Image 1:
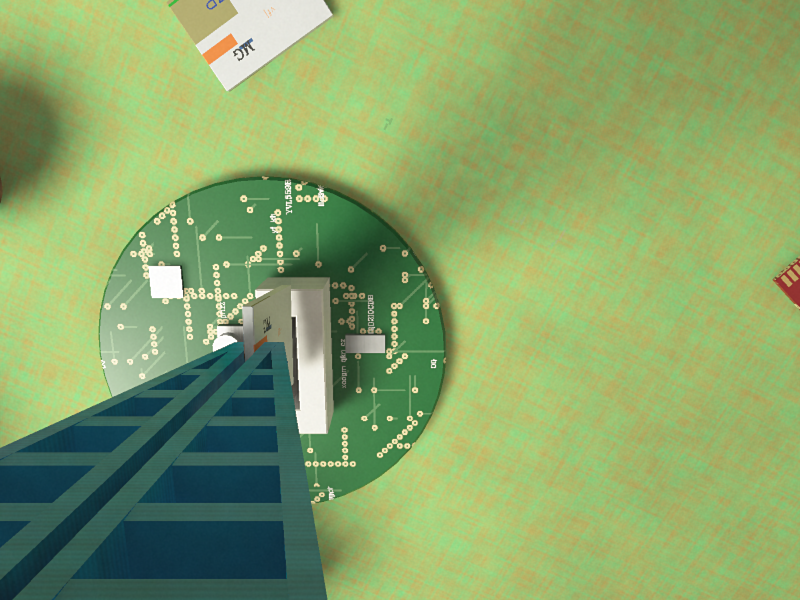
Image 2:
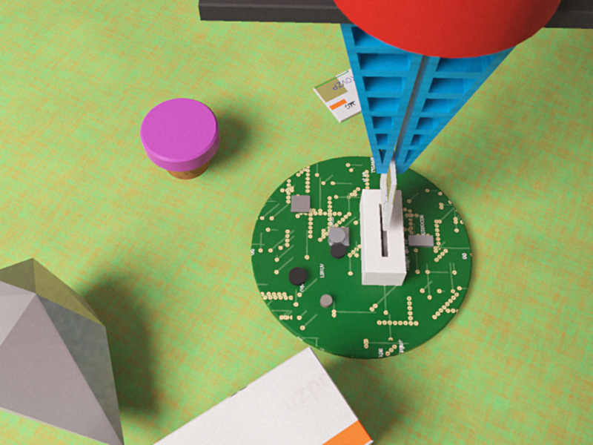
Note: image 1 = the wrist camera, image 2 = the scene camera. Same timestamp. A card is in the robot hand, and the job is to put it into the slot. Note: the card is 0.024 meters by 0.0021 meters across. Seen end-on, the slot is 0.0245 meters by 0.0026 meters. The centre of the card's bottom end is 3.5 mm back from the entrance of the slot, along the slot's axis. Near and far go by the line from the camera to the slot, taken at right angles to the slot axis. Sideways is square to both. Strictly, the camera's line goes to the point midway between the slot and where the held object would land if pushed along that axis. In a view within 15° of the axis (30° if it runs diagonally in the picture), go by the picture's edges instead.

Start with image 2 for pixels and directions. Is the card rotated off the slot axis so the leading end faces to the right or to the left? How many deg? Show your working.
Leading end at (384, 206)
30 mm back along its center line: (391, 161)
If it were straight, that would be at (394, 167)
The difference has a component of 4.6 px to the left
At about 2.69 px/mm, that's 4.6 / 2.69 = 1.7 mm
Its back end leans asin(1.7 / 30) = 3° that way, so its leading end points to the right
Answer: Right, 3°
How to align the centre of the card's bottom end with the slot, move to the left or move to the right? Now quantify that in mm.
Right, 2.5 mm
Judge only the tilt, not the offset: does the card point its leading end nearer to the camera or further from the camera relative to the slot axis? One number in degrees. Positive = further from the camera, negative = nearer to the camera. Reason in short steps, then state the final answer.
Leading end at (384, 206)
30 mm back along its center line: (391, 161)
If it were straight, that would be at (394, 167)
The difference has a component of 5.9 px further from the camera
At about 2.25 px/mm, that's 5.9 / 2.25 = 2.6 mm
Its back end leans asin(2.6 / 30) = 5° that way, so its leading end points nearer to the camera
Answer: -5
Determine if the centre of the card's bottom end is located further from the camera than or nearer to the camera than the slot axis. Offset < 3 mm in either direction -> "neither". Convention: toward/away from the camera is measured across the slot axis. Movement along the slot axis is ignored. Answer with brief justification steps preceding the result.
Image 2: leading end at (384, 206), slot at (384, 229)
Image 1: leading end at (287, 334), slot at (292, 364)
Let g be the gap along the axis, d the offset away from image 2's camera, and s the offset to the right in image 2
s ≈ -2.5 mm
In image 2 it looks 9.1 mm out along the axis: 0.47 g + 0.89 d + 0.01 s = 9.1
In image 1 it looks -5.9 mm out along the axis: 0.39 g - 0.9 d - 0.19 s = -5.9
Solving: g = 3.3 mm, d = 8.5 mm
Answer: Further
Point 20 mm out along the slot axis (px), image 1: (275, 396)
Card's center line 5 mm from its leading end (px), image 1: (283, 339)
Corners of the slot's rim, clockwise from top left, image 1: (284, 316), (295, 316), (299, 409), (289, 409)
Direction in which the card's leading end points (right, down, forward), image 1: [0.03, -0.15, 0.99]
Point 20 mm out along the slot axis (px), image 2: (390, 206)
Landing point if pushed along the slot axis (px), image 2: (383, 210)
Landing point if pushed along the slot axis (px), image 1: (290, 330)
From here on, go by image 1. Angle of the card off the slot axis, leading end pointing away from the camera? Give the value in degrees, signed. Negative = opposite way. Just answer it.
4
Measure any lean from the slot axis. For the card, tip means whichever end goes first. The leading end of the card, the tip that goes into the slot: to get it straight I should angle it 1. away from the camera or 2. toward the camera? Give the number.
2
